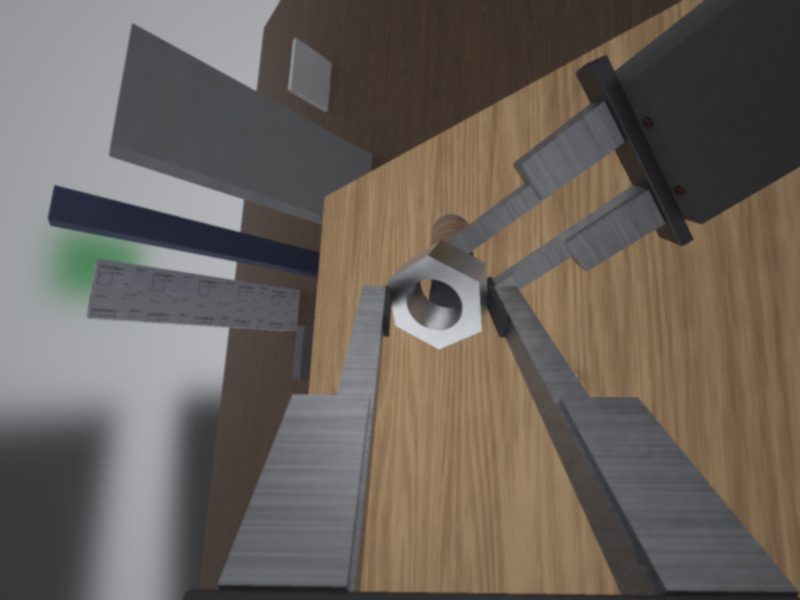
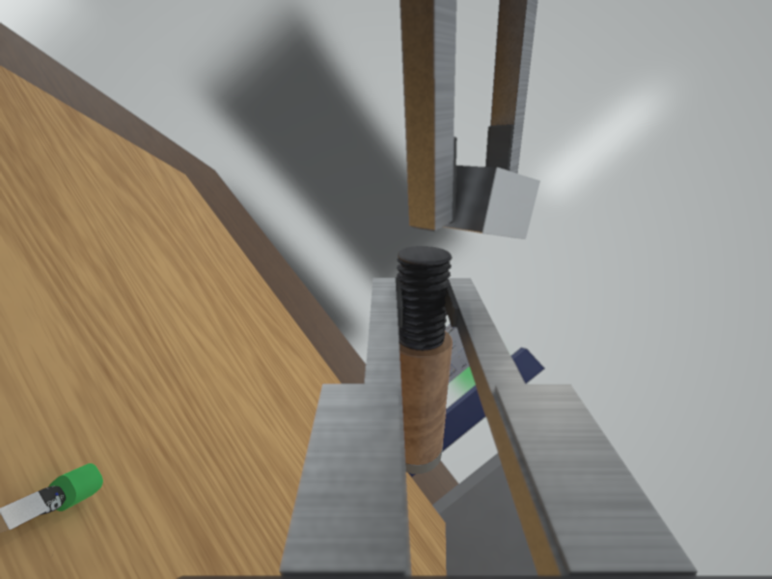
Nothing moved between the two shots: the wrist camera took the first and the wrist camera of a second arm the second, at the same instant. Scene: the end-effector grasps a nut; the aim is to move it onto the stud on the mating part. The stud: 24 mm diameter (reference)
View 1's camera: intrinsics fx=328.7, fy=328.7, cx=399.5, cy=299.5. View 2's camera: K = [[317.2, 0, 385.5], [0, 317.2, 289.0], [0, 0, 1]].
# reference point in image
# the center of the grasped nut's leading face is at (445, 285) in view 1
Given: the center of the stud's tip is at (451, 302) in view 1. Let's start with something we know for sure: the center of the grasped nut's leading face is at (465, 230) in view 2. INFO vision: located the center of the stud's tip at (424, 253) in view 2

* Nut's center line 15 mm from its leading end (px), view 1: (437, 299)
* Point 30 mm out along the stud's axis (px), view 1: (451, 336)
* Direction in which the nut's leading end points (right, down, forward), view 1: [0.35, -0.46, 0.82]
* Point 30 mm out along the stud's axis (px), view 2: (428, 178)
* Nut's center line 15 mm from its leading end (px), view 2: (473, 190)
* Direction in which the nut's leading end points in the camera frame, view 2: [-0.15, 0.96, 0.23]
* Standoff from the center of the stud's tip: 12 mm
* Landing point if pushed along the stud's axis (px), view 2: (462, 258)
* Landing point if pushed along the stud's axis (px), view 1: (445, 274)
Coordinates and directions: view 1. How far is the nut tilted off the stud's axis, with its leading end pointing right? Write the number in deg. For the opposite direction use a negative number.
13
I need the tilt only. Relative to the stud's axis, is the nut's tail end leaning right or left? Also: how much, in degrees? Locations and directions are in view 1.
13 degrees left
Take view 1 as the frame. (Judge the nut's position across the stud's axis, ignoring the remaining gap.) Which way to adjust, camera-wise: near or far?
Far.
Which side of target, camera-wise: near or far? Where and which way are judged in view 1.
Near.
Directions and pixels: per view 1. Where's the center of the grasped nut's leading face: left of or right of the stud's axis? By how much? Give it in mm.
3 mm left
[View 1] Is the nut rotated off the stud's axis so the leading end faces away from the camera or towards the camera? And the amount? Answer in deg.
1 degree away
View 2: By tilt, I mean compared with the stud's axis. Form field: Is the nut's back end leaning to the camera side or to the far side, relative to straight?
The back end leans 11° to the far side.
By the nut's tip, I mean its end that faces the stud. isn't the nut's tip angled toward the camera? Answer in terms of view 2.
yes
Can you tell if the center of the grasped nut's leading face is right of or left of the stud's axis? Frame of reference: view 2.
Right
